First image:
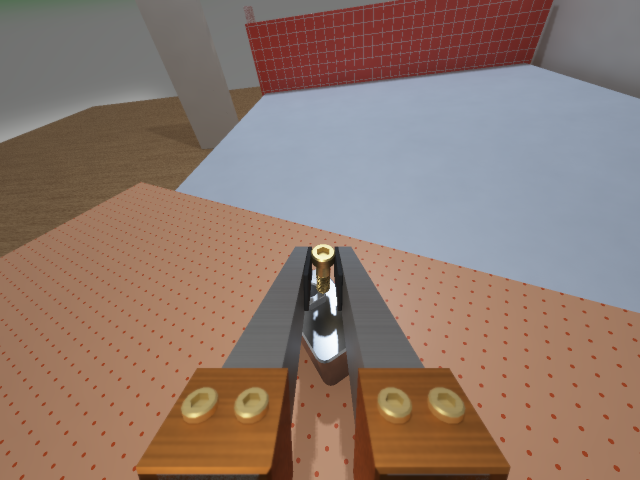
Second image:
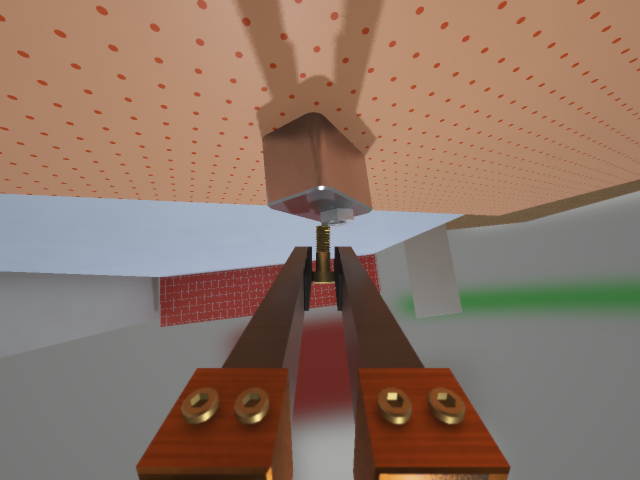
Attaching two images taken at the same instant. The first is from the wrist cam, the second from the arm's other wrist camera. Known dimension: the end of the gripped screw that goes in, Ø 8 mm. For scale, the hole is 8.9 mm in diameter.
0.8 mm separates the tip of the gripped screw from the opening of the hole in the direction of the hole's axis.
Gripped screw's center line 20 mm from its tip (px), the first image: (323, 265)
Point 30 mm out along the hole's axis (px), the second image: (344, 279)
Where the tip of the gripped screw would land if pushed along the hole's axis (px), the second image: (323, 225)
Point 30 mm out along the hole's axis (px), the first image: (301, 254)
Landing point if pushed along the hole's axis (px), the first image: (323, 289)
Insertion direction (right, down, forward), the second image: [-0.11, -0.98, 0.16]
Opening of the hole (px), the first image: (310, 289)
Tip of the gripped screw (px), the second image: (323, 226)
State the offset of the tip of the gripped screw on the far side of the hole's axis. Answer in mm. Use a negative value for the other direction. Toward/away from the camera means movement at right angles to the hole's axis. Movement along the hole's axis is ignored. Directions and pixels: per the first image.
-1.7
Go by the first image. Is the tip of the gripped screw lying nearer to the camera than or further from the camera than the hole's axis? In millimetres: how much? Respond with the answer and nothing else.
1.7 mm nearer
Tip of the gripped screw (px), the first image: (323, 288)
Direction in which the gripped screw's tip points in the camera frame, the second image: [0.00, -0.99, 0.16]
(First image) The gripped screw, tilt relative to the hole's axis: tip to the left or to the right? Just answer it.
Left
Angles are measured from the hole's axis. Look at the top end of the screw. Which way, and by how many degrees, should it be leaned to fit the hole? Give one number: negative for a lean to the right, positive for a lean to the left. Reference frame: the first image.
+6°
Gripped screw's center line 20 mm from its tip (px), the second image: (323, 263)
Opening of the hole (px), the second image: (337, 223)
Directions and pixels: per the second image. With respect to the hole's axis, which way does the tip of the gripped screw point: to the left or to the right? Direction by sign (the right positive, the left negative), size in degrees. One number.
7
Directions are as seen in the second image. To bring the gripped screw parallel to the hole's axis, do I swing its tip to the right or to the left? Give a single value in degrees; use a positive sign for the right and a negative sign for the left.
-7
